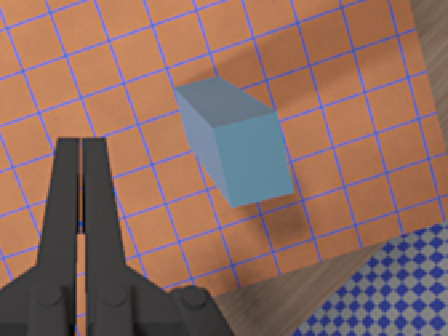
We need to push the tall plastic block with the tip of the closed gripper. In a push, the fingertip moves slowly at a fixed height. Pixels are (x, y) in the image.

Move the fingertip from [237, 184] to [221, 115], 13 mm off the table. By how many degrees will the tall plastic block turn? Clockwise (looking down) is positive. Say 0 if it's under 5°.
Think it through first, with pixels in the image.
In the image, it goes mostly up.
The center of mass is at [224, 131]. Projected to the push's height, it's at [207, 115].
The push's line passes right of the center of mass.
Pushing up, right of the center of mass, turns it counterclockwise.
Answer: -19
